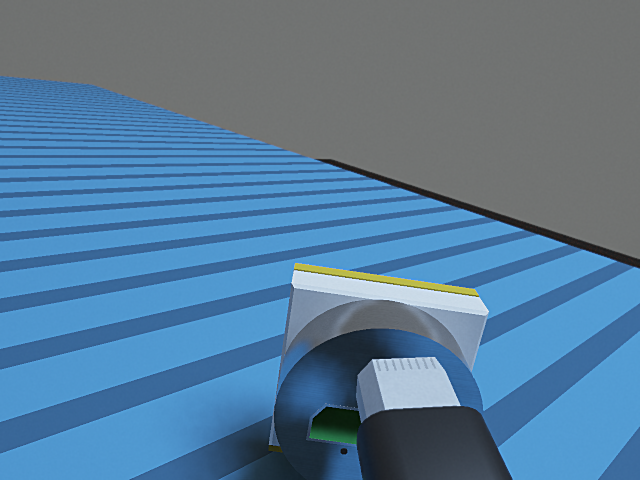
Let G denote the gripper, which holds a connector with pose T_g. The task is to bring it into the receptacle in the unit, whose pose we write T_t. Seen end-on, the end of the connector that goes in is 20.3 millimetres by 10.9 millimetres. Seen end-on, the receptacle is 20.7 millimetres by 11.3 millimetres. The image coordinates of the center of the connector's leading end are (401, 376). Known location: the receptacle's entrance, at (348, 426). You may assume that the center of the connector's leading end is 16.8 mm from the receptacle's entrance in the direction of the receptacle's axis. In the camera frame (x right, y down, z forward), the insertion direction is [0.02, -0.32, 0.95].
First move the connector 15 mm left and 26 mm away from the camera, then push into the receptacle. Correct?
No. Swing the connector's rear end 5 deg left and 10 deg toward the camera, pivoting on its tip. Twist it 8 deg clockwise, as seen from its rear end. Then make that move, and slide it straight in.
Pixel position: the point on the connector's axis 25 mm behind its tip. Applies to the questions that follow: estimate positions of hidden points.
(432, 471)
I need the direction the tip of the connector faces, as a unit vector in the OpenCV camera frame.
[-0.08, -0.46, 0.88]
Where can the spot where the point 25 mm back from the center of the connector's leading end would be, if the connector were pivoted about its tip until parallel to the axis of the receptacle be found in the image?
(419, 456)
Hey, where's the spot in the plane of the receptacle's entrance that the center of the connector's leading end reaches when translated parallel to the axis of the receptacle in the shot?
(392, 338)
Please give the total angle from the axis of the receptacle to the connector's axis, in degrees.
11 deg
